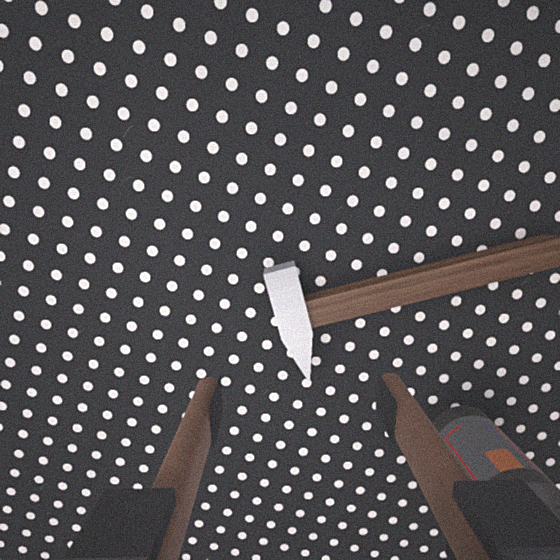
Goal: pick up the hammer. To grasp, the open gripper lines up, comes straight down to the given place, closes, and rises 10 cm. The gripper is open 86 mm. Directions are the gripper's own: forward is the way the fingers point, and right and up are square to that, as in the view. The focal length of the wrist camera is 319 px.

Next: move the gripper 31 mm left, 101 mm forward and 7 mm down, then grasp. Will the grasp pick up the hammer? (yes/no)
no

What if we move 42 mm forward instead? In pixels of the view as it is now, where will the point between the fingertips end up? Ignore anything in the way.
(295, 358)

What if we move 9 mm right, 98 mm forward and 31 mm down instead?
(302, 361)

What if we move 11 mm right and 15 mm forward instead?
(315, 378)

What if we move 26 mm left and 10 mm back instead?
(250, 405)

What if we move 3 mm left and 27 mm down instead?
(295, 435)

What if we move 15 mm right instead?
(326, 392)

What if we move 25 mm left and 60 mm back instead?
(244, 487)

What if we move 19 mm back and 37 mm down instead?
(302, 476)
